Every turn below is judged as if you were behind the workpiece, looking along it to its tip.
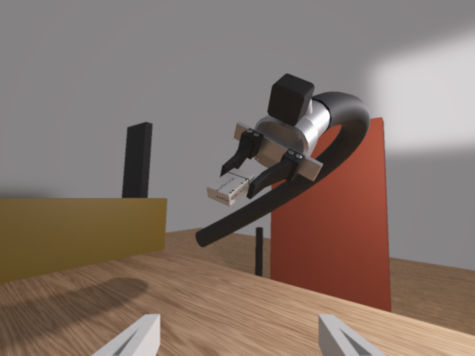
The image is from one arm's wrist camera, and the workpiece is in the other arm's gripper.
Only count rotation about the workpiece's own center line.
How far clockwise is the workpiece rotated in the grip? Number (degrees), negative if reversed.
+18
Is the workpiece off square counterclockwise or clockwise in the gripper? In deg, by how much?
Clockwise, 18°
